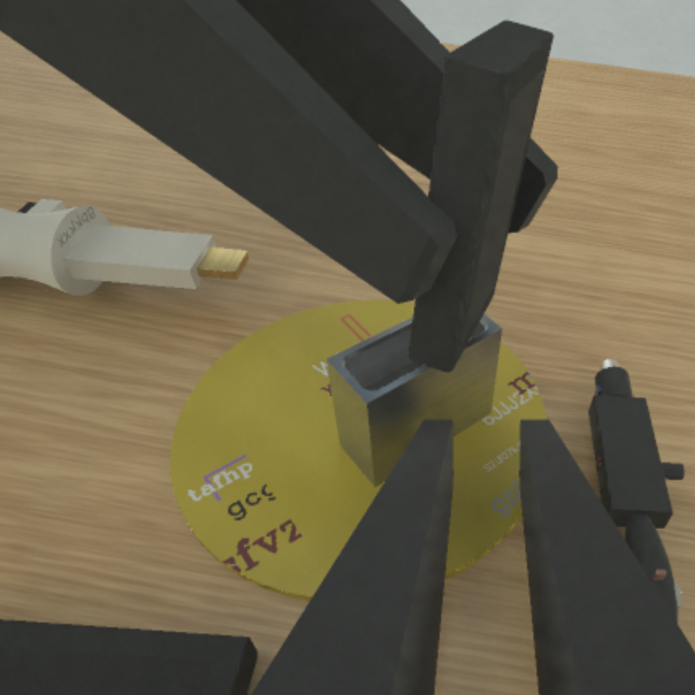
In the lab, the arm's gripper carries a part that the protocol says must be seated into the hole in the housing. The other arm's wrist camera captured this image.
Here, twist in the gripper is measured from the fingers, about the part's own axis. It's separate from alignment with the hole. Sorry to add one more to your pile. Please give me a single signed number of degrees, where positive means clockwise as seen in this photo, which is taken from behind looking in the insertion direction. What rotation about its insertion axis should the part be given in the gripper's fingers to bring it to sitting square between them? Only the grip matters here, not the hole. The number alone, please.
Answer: 15
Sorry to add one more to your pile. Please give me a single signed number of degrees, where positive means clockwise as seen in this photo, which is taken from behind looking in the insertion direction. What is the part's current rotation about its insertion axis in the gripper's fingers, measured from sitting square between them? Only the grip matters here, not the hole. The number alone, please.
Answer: -15
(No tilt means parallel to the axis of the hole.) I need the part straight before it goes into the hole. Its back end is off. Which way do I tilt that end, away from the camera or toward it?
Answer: Toward the camera.
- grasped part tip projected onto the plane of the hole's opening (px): (453, 342)
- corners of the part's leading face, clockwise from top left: (457, 281), (495, 294), (450, 375), (405, 359)
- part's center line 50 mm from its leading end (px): (496, 95)
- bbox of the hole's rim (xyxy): [340, 302, 488, 391]
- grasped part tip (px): (454, 323)
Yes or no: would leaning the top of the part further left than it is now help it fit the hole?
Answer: yes
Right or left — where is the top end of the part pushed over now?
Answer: It is pushed over to the right.
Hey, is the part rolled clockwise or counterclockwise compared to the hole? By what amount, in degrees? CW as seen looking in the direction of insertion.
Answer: counterclockwise, 31°
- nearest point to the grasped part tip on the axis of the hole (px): (417, 324)
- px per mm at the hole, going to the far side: 3.1
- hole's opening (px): (418, 343)
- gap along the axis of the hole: 6 mm
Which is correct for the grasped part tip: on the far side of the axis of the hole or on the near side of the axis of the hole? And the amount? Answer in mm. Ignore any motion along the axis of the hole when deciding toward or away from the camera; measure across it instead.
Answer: 0 mm
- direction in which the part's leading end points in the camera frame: [-0.18, 0.74, 0.64]
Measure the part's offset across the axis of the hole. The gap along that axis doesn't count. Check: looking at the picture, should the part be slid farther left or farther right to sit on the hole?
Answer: Farther left
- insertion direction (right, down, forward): [-0.08, 0.71, 0.70]
